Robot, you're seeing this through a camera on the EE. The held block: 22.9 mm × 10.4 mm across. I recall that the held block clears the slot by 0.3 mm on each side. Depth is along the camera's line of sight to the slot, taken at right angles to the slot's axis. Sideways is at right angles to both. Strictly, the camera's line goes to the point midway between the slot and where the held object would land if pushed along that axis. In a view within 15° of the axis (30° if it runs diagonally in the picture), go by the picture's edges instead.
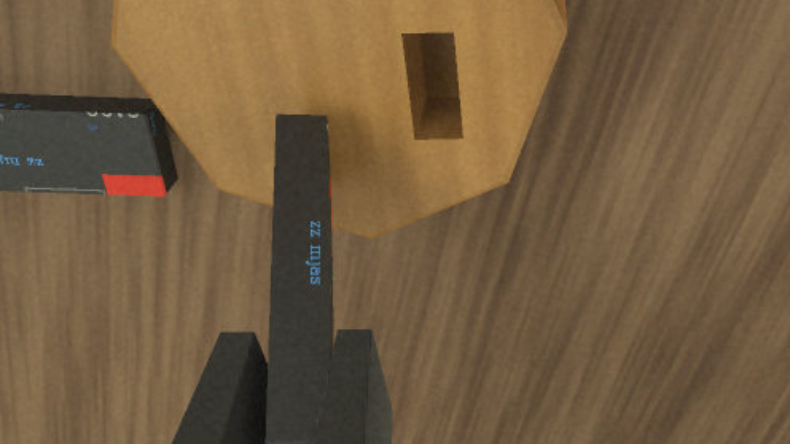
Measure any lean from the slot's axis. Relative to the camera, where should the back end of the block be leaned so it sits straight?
Toward the camera
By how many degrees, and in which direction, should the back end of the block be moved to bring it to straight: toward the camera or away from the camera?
15°, toward the camera
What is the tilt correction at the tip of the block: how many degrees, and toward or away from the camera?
15° away from the camera
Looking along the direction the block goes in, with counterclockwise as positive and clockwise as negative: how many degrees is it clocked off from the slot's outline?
-10°
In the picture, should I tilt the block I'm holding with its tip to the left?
No
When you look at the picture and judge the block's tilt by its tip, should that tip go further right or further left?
The tip should go further right.
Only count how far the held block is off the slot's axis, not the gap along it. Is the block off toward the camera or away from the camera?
away from the camera
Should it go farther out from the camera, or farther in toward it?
Farther in toward the camera, 24.2 mm.
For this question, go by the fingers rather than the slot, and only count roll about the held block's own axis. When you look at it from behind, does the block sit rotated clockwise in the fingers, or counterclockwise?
clockwise
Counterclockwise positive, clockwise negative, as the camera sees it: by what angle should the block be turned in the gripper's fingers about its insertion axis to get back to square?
11°
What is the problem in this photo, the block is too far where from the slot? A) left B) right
A
